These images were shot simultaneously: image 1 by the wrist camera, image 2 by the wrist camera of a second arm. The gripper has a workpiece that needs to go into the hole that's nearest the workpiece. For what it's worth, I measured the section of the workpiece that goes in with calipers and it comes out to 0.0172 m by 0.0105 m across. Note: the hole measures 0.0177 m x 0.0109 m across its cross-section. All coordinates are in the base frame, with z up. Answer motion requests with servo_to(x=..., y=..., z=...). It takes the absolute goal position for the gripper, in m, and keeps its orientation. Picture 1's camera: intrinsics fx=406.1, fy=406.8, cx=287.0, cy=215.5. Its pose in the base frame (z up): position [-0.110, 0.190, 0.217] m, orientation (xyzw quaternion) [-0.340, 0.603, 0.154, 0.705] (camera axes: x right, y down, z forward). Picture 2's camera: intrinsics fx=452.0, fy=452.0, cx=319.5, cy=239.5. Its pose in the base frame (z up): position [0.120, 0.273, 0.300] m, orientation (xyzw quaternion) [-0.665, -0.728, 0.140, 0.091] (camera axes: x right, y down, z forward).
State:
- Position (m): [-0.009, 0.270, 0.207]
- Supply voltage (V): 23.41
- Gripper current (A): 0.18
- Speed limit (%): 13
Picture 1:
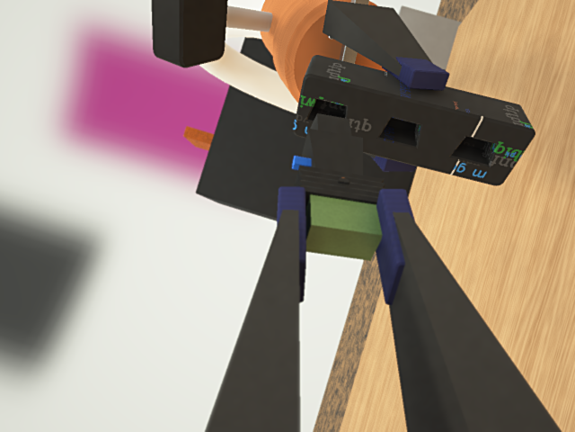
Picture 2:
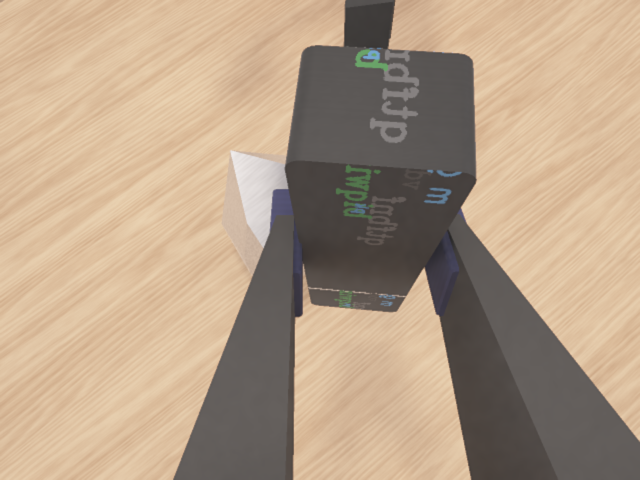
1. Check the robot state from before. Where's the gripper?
[-0.009, 0.270, 0.207]
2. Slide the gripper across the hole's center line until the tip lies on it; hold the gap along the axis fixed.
servo_to(x=-0.009, y=0.274, z=0.209)
